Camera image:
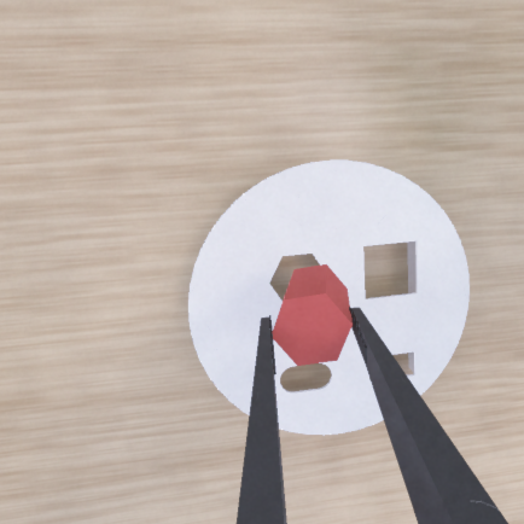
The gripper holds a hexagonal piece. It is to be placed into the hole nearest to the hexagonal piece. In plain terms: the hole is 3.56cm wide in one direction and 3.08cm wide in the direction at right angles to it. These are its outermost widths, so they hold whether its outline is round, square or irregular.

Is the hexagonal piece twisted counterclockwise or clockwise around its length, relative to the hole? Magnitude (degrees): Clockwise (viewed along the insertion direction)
7° counterclockwise
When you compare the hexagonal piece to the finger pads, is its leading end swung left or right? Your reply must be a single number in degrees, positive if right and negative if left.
9
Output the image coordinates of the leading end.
(315, 293)
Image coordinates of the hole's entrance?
(299, 280)
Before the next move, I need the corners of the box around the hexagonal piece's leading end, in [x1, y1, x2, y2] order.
[284, 264, 346, 321]
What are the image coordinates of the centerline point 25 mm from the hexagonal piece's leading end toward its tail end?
(313, 308)
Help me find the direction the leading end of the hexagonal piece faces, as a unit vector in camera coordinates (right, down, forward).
[0.08, -0.25, 0.97]
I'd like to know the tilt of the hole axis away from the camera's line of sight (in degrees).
17
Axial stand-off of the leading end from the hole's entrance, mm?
28.0 mm
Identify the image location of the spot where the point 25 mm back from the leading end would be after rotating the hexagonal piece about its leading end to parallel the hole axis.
(325, 308)
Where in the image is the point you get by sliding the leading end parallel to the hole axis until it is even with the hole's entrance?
(306, 280)
